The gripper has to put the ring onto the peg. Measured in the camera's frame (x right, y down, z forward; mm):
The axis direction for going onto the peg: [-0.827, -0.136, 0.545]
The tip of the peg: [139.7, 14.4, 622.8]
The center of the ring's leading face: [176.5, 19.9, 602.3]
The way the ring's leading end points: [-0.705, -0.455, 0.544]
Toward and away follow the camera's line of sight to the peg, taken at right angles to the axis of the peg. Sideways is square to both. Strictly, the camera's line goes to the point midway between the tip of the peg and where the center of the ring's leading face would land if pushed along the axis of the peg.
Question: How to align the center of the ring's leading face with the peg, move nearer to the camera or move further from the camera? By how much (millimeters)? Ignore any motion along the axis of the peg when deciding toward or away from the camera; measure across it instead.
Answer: 3.1 mm nearer
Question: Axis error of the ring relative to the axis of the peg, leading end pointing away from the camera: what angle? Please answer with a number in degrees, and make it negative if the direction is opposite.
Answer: 2.5
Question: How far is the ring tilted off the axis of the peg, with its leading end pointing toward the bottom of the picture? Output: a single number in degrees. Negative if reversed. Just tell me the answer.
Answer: -19.5
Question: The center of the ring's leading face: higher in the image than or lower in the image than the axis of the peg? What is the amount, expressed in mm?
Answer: 0.5 mm higher
